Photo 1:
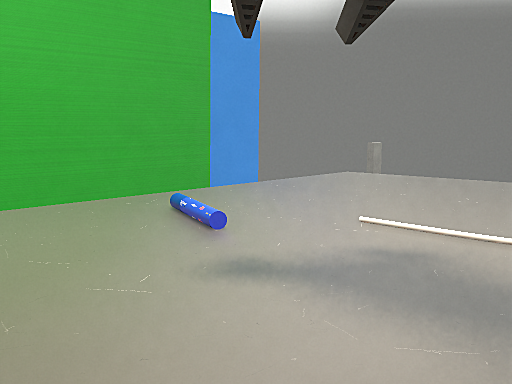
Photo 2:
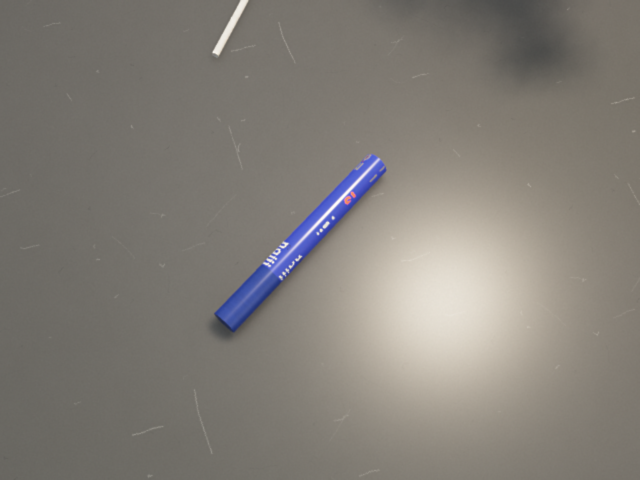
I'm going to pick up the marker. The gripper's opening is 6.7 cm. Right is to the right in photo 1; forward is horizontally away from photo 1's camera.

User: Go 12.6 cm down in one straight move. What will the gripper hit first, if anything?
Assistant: Nothing
